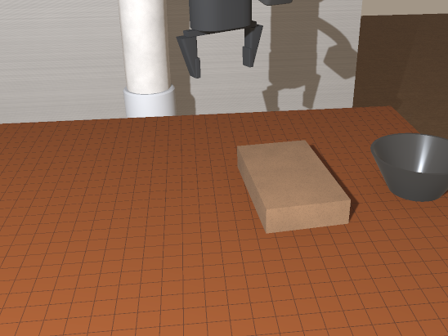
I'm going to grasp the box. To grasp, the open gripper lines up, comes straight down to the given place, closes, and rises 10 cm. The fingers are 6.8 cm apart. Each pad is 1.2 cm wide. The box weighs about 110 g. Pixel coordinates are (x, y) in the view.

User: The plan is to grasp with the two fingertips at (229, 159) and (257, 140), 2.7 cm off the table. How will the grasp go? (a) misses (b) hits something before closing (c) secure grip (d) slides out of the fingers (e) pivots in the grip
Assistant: d
